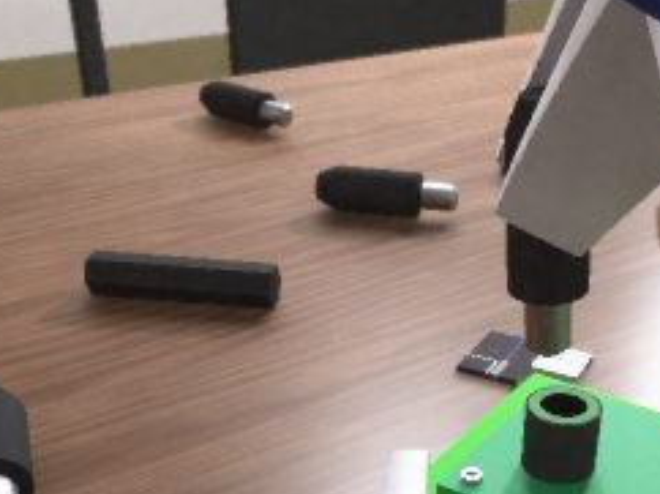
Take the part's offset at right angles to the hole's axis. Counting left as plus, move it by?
-4.4 mm
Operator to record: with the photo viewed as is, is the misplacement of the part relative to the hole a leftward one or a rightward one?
Leftward
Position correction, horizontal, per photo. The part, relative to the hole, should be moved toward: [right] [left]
Right
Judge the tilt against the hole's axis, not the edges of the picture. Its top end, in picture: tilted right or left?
left
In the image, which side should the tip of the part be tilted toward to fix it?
Left
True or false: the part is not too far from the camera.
True
